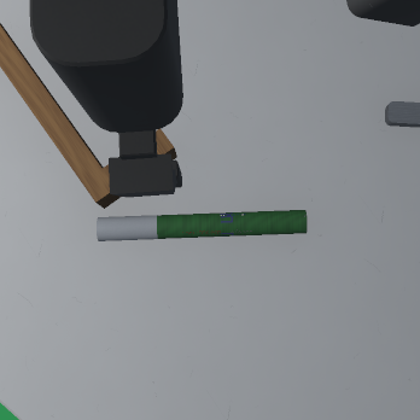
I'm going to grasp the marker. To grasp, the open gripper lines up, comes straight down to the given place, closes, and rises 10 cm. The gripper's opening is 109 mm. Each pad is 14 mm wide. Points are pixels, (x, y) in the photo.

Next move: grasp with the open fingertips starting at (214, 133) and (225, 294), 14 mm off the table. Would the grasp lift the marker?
No
